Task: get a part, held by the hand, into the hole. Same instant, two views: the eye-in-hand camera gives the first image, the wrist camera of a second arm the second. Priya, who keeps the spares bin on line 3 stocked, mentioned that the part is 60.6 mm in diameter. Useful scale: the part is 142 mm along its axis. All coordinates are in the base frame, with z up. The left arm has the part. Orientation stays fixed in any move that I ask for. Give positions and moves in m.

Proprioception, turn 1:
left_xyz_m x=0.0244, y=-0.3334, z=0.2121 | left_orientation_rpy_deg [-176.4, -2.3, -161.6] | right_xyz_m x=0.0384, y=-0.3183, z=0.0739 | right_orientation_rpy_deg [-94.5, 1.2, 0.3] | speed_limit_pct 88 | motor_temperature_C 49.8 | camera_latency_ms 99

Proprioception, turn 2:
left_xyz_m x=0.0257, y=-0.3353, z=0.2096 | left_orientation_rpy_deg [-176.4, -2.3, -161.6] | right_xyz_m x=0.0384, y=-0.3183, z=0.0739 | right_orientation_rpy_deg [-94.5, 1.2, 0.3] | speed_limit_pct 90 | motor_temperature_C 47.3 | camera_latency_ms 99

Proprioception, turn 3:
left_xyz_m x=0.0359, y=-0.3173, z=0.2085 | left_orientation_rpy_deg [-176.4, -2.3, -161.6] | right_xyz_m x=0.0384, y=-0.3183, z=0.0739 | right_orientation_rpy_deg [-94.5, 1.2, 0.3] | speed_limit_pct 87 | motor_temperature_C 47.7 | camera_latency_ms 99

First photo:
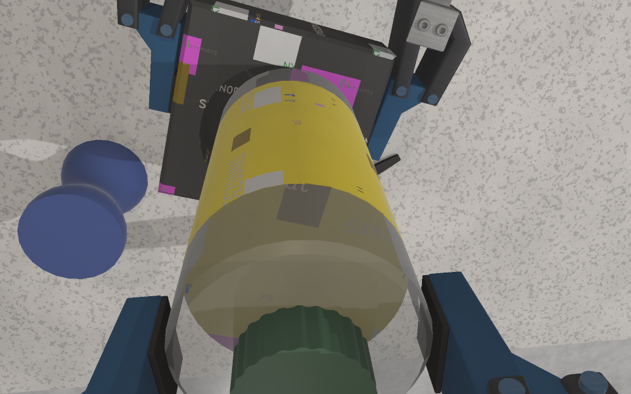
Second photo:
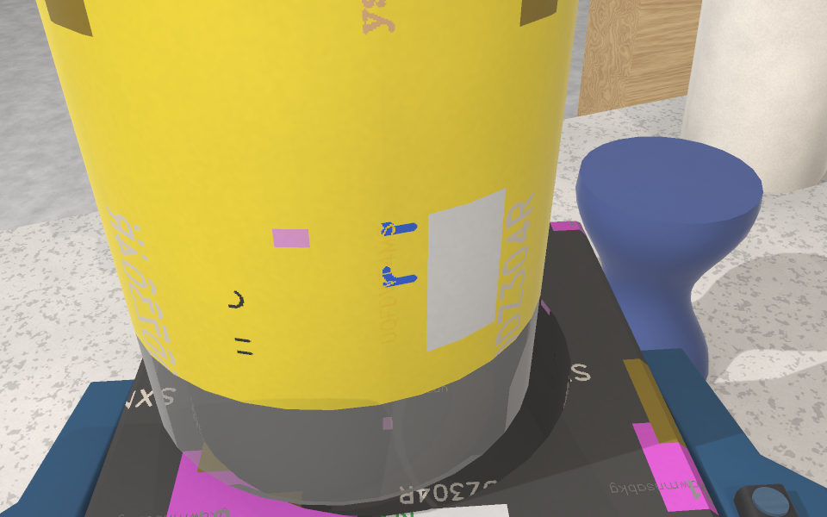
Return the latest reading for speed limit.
87%
